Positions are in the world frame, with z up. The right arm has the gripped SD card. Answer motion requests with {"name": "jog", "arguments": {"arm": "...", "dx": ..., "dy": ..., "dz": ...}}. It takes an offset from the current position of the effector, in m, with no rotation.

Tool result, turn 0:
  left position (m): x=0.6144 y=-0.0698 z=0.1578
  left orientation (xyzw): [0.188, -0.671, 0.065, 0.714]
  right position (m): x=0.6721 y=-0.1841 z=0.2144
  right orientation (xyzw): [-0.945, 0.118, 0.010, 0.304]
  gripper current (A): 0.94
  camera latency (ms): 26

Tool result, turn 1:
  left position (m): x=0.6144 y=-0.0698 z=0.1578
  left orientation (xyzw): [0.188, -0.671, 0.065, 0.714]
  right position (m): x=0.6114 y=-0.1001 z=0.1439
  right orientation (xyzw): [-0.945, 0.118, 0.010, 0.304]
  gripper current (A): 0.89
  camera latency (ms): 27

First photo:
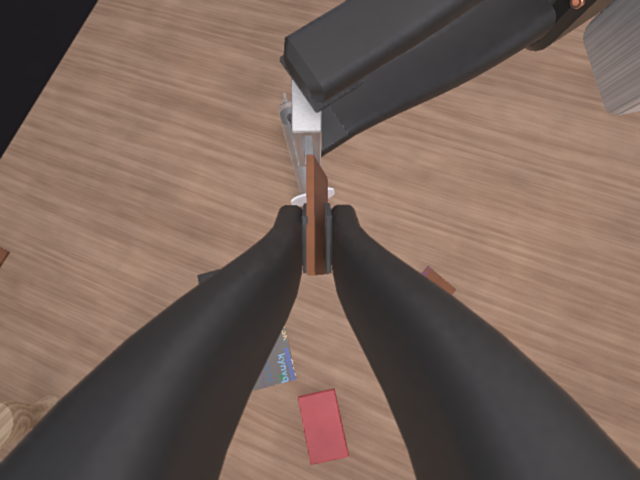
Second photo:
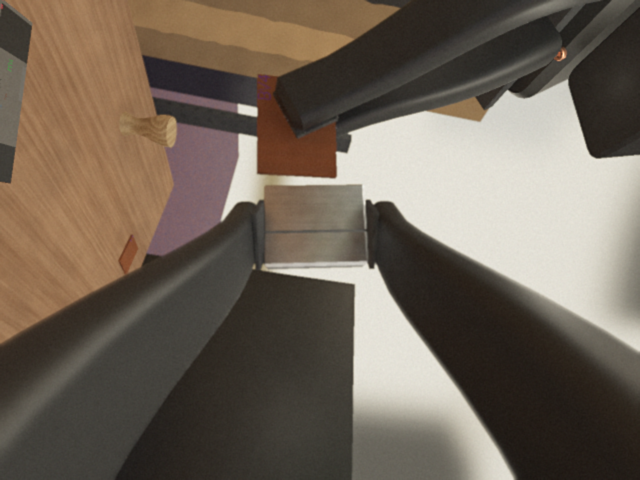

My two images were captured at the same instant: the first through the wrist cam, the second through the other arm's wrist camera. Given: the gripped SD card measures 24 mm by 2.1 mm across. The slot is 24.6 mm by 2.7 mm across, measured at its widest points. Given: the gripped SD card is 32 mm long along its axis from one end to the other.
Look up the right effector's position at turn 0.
x=0.6721 y=-0.1841 z=0.2144
